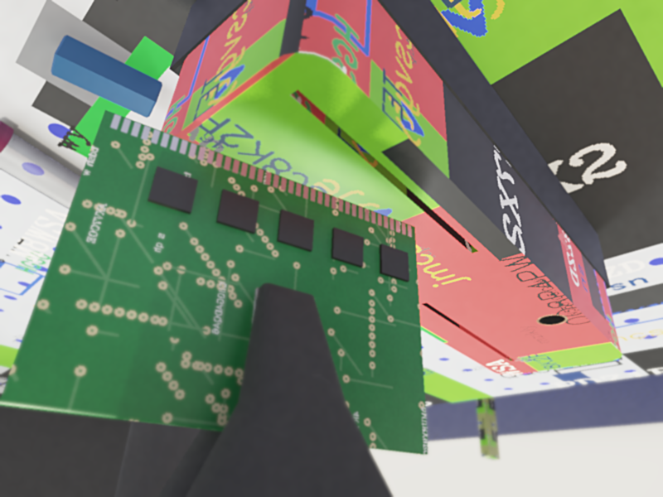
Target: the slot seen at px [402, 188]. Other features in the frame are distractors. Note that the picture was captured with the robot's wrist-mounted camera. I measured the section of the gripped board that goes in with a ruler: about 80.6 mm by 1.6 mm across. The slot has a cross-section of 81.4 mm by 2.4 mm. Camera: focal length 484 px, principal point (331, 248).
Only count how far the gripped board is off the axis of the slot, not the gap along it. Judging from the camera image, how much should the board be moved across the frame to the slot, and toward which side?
30.5 mm toward the right
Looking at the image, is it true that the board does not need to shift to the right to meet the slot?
No
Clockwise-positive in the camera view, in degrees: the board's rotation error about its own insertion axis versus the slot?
-17.9°
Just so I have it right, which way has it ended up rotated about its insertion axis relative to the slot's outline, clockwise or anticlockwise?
Anticlockwise
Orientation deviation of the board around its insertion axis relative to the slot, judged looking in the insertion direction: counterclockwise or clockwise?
counterclockwise
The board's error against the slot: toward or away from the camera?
Toward
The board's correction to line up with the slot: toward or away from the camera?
Away
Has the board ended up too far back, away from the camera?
No
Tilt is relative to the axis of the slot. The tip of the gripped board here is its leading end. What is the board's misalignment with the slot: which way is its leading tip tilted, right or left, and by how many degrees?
Left, 2.0 degrees
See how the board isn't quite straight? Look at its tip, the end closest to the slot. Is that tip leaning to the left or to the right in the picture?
Left
